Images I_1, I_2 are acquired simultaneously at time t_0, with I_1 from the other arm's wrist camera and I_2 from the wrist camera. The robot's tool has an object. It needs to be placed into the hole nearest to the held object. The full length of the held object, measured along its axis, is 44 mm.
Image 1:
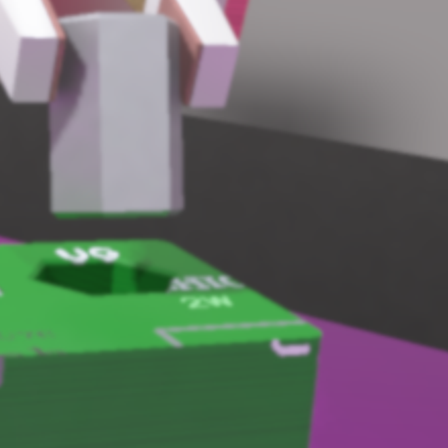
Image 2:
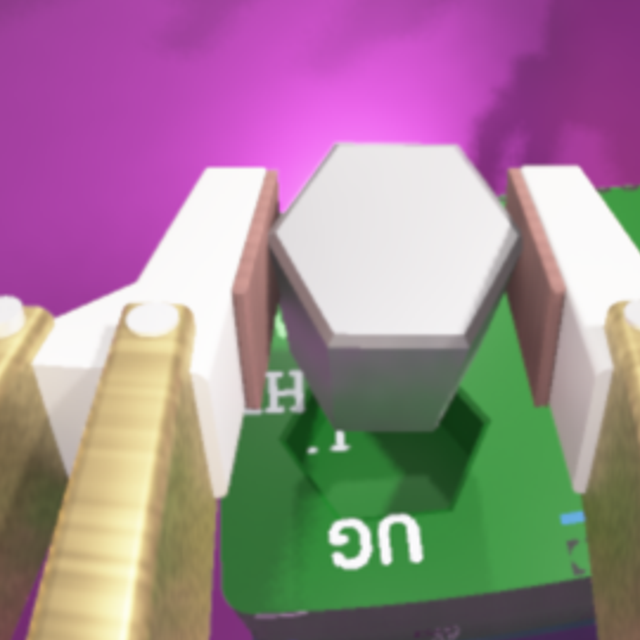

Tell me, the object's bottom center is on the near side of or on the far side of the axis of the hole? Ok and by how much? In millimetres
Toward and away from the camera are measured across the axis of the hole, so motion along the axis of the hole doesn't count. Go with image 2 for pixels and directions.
6.6 mm to the far side
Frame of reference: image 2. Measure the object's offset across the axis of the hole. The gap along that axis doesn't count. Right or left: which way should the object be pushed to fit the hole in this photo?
It should be pushed to the right.
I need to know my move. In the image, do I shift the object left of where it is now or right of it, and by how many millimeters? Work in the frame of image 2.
Right of it, 0.7 mm
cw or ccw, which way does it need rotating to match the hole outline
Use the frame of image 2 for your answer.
ccw
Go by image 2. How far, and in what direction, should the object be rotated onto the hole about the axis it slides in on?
5.6 degrees counterclockwise
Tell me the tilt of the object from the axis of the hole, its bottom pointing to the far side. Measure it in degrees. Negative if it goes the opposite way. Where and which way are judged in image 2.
12.2
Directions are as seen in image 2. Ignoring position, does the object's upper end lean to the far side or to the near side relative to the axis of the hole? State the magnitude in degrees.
12.2° to the near side
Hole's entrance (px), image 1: x=104, y=275
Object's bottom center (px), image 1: x=118, y=215
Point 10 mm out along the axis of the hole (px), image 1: x=106, y=233
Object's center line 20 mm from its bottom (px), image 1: x=116, y=126
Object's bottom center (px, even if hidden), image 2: x=383, y=354
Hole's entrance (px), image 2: x=385, y=431
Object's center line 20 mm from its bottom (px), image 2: x=389, y=310
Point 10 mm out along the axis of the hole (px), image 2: x=386, y=406
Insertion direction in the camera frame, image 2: [0.00, 0.69, 0.72]
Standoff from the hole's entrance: 15.7 mm
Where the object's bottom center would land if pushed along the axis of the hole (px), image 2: x=382, y=398
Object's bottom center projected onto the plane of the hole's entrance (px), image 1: x=114, y=282
